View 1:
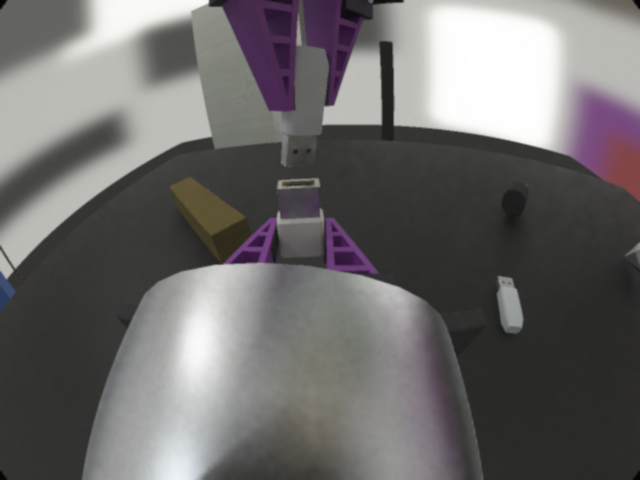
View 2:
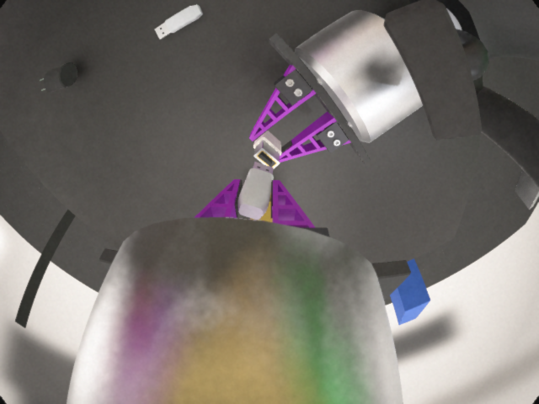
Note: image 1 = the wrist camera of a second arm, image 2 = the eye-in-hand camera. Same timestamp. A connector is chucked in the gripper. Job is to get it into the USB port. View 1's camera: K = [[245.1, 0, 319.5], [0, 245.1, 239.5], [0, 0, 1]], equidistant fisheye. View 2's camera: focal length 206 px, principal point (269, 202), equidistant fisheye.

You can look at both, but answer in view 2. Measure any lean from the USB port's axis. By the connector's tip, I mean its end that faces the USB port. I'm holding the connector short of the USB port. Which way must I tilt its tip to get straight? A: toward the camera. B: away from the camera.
A

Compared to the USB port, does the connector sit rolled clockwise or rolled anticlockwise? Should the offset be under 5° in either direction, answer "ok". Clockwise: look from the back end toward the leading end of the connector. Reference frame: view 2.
Anticlockwise

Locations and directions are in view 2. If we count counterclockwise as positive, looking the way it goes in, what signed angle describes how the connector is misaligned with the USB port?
27°

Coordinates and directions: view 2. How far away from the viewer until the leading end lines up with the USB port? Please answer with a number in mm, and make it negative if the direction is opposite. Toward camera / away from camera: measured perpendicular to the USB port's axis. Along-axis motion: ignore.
-2.0

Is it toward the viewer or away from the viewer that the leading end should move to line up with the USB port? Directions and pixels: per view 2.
Toward

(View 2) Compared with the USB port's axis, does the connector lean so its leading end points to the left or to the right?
Right

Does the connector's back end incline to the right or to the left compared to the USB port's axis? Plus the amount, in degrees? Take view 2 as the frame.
Left, 5°

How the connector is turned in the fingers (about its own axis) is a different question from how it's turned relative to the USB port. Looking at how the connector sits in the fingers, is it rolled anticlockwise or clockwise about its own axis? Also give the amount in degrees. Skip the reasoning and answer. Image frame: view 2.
Clockwise, 17°
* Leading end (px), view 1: (298, 164)
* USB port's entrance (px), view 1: (298, 183)
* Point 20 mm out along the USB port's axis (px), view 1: (296, 130)
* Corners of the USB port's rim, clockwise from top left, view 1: (282, 181), (314, 180), (315, 185), (281, 186)
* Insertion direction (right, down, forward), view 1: [0.00, 0.80, 0.60]
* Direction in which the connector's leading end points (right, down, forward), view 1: [-0.10, 0.81, 0.58]
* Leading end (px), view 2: (263, 167)
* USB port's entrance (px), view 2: (266, 159)
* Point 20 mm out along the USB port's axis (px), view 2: (265, 177)
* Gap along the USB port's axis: 6.7 mm
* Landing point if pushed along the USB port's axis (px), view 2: (263, 162)
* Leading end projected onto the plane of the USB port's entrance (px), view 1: (298, 180)

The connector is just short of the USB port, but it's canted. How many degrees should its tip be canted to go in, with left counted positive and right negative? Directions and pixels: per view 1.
-6°

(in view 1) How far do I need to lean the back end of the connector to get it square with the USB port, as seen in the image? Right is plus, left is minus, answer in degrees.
-6°
